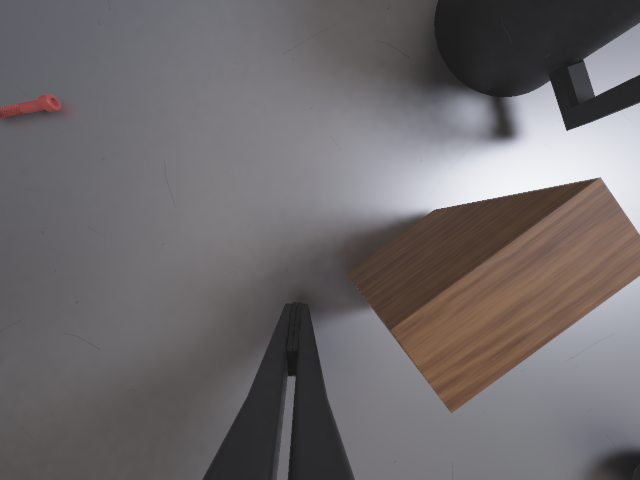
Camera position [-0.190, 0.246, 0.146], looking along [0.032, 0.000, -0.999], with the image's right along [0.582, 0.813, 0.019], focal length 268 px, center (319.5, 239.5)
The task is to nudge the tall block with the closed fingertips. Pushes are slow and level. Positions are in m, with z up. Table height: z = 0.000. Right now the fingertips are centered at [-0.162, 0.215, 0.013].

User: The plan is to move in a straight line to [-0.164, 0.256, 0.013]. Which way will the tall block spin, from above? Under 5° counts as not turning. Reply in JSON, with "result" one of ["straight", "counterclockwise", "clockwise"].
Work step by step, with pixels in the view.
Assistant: The push goes from [297, 314] to [361, 263].
In the view, it goes mostly right.
The center of mass is at [439, 270]. Projected to the push's height, it's at [411, 261].
The push's line passes above the center of mass.
Pushing right, above the center of mass, turns it clockwise.
Answer: {"result": "clockwise"}

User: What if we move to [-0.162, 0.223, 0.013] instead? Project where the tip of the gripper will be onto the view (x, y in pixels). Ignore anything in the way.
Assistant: [309, 306]
